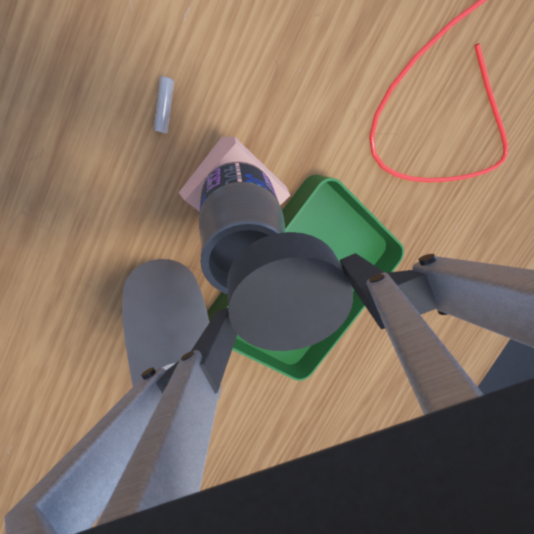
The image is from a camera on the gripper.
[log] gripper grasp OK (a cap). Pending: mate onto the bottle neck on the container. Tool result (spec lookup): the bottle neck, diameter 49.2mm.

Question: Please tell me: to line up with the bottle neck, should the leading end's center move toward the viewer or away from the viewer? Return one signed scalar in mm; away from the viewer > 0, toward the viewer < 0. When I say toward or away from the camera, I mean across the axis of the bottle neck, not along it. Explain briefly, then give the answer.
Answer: Leading end at [284, 281], bottle neck at [246, 263]
Gap along the axis ≈ 22.9 mm
Pushed straight on, it lands at [277, 254]
Its miss has a component of 2.2 px toward the viewer
Scale that way ≈ 1.53 px/mm
Offset = 2.2 / 1.53 = 1.4 mm
So: 1.4
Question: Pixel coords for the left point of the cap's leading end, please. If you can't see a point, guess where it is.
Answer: [228, 292]
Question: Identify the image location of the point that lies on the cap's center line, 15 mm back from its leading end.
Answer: [289, 302]
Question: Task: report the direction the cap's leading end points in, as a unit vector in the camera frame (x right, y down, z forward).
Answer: [-0.13, -0.58, 0.80]
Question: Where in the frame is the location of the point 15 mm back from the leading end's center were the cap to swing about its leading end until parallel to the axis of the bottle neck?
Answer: [289, 302]
